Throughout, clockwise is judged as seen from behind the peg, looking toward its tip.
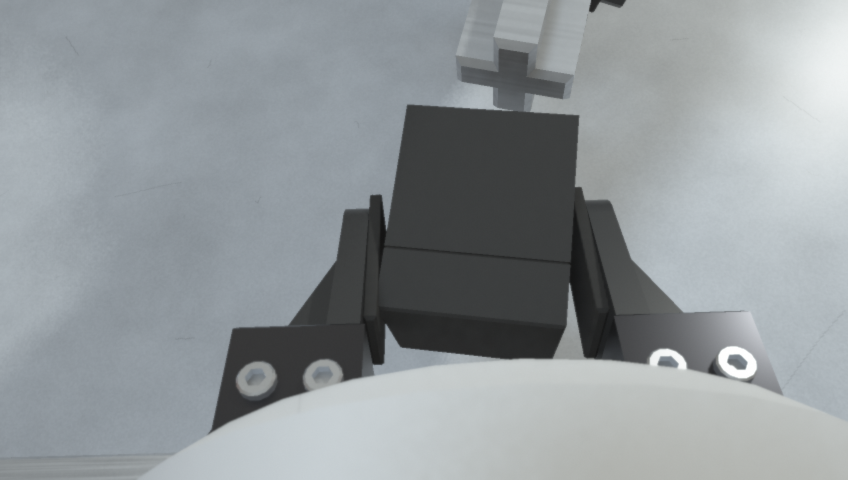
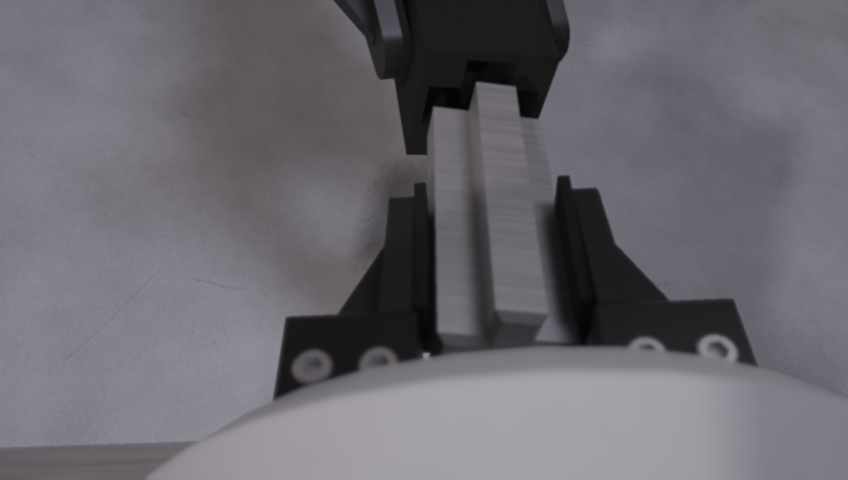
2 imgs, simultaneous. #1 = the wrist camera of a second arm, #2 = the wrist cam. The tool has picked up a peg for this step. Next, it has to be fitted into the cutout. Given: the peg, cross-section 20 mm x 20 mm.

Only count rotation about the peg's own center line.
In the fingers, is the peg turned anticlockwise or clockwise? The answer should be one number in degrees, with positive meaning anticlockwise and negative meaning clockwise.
-13
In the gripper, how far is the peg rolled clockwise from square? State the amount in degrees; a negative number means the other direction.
13
